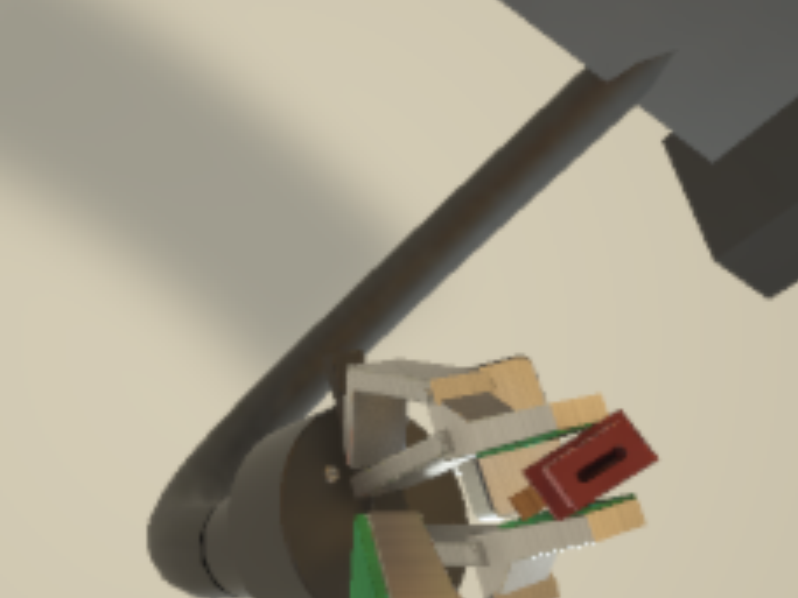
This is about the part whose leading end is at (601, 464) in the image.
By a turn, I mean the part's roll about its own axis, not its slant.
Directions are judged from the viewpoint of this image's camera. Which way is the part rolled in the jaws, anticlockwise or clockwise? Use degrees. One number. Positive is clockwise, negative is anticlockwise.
-18.3

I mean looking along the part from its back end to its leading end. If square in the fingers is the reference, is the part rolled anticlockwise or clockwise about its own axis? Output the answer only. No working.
clockwise
